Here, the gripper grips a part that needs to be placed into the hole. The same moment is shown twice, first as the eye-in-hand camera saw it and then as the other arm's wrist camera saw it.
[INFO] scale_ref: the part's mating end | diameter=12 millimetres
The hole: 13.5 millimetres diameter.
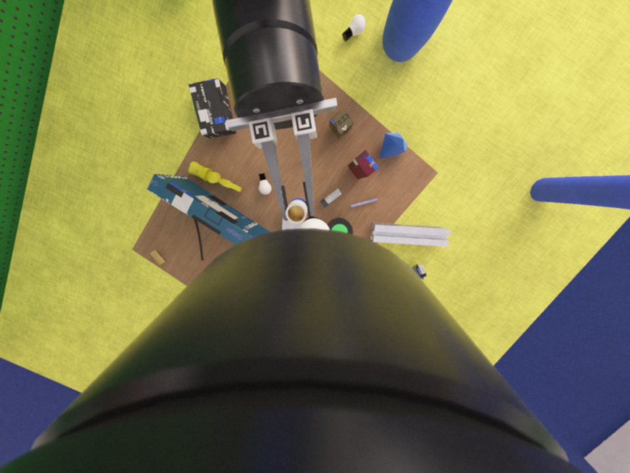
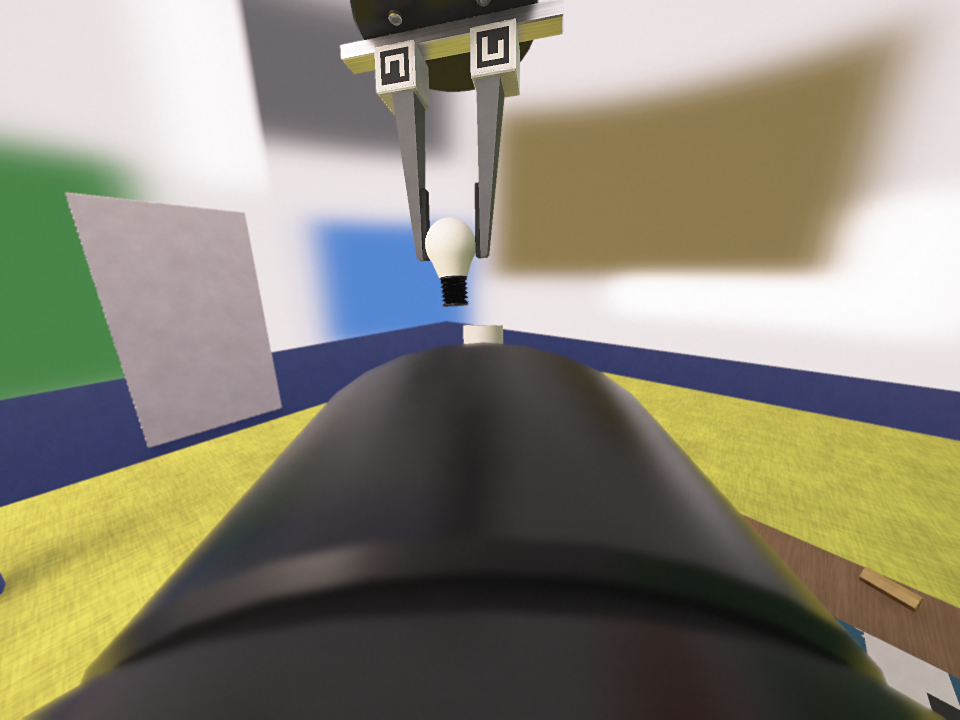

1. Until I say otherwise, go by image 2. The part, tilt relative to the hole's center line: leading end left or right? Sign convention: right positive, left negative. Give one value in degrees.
3
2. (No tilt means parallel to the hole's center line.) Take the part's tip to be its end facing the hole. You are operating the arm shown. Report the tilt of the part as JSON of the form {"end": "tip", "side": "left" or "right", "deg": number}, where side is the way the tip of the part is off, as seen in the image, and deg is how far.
{"end": "tip", "side": "right", "deg": 3}
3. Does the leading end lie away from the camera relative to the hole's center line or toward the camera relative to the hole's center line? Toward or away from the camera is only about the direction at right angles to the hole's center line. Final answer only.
Away
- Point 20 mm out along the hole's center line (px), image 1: [293, 221]
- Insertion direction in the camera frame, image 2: [0.01, 0.99, 0.13]
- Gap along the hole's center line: 8 mm
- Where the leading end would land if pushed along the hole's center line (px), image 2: [456, 325]
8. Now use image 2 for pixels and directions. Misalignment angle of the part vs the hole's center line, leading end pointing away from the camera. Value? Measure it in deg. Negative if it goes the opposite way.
-1
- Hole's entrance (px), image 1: [296, 213]
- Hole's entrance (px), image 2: [483, 325]
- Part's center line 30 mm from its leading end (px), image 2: [450, 234]
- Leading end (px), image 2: [455, 305]
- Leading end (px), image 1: [312, 223]
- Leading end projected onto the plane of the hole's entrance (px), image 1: [312, 220]
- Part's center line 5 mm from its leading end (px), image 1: [312, 225]
